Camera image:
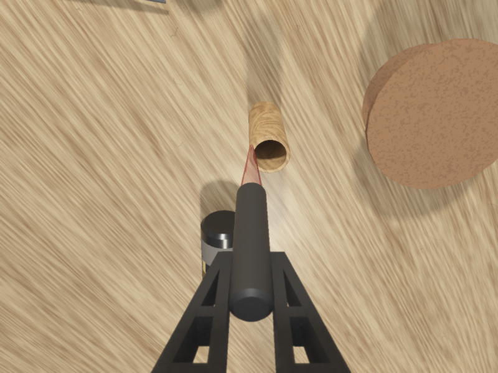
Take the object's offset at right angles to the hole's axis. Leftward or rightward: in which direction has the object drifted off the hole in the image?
Leftward
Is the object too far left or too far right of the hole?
left
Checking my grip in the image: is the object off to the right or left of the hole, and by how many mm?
Left, 6.8 mm
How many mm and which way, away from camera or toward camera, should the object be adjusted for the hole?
5.1 mm away from the camera.
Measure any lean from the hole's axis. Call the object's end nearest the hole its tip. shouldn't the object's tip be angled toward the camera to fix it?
yes
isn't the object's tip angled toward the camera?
no
